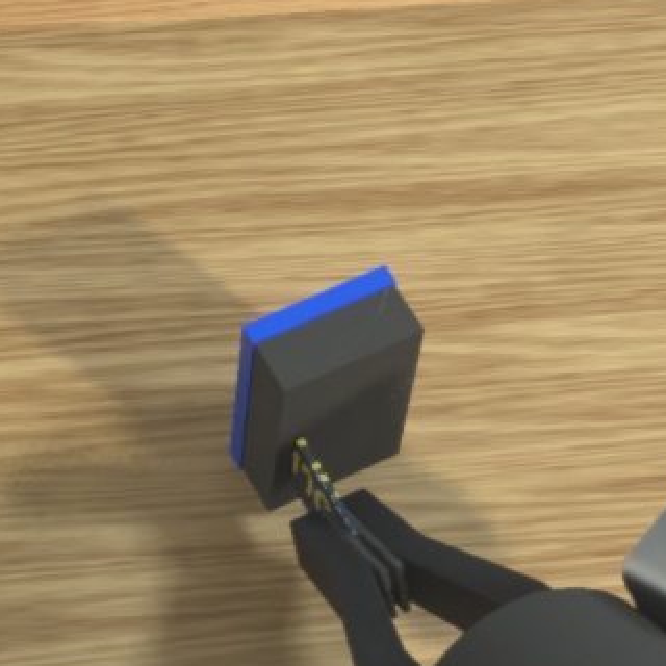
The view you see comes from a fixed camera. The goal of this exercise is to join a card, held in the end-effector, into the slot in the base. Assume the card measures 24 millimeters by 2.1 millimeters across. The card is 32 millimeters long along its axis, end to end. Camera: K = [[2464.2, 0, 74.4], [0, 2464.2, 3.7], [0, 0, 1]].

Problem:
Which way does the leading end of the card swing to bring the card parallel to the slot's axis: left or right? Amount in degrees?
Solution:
0.1 deg left
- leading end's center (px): [295, 459]
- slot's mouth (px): [295, 458]
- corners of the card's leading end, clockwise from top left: [295, 439], [302, 436], [296, 478], [289, 481]
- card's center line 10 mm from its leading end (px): [313, 488]
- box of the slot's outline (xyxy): [288, 434, 303, 481]
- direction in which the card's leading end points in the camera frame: [-0.44, -0.70, 0.56]
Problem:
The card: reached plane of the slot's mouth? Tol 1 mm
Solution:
yes
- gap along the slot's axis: 0.2 mm
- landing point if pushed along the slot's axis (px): [295, 458]
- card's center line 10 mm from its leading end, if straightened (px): [313, 488]
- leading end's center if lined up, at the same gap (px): [296, 459]
